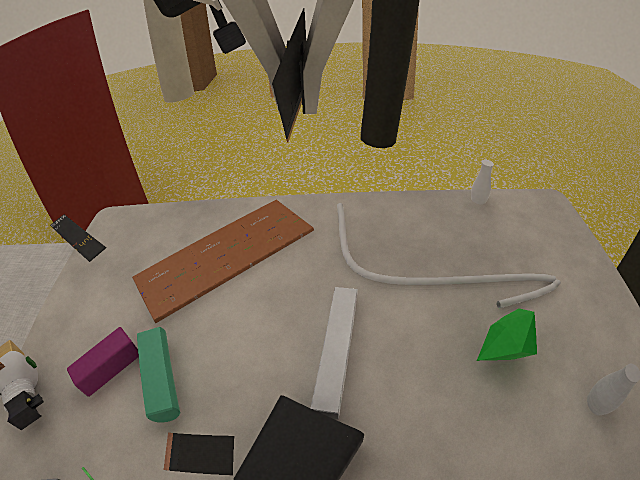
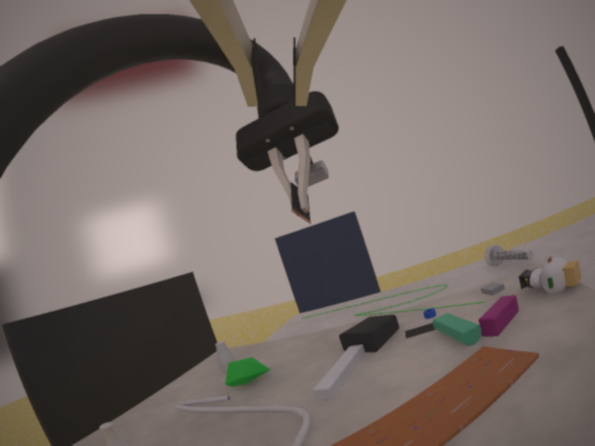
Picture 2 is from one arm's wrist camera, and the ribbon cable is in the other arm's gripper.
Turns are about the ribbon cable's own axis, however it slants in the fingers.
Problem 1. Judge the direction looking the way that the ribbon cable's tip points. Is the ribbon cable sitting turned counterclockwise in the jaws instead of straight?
no
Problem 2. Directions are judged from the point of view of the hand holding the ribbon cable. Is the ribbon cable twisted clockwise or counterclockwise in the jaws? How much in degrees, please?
clockwise, 16°
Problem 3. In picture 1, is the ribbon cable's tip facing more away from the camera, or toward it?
away
